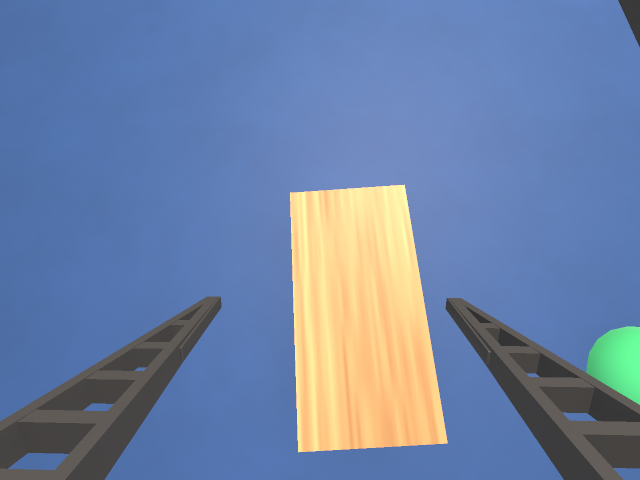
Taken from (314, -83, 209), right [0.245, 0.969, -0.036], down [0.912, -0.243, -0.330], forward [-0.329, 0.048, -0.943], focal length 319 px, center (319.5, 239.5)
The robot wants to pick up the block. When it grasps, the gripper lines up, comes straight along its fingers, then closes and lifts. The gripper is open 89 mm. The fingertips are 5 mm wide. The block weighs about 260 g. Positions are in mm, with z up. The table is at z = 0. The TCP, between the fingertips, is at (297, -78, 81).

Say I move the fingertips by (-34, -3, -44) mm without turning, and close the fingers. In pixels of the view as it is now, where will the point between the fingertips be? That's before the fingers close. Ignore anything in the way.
(311, 256)

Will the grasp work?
No.

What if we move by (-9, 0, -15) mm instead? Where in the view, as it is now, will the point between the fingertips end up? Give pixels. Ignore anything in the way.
(326, 287)

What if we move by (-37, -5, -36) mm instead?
(306, 247)

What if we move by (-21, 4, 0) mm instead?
(329, 251)

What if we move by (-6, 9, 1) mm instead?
(350, 282)
